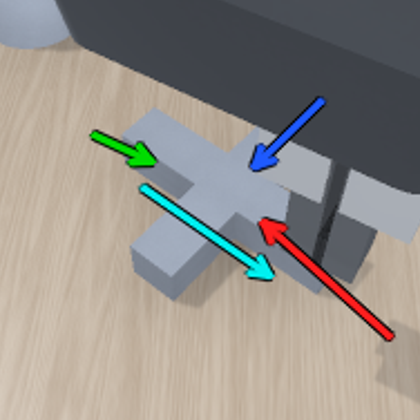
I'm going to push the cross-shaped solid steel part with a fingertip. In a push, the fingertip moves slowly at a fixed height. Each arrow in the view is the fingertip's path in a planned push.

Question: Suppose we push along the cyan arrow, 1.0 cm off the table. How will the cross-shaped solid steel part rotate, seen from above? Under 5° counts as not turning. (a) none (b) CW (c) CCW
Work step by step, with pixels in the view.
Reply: The push goes from (143, 188) to (269, 275).
In the view, it goes mostly right.
The center of mass is at (231, 195).
The push's line passes below the center of mass.
Pushing right, below the center of mass, turns it counterclockwise.
Answer: c
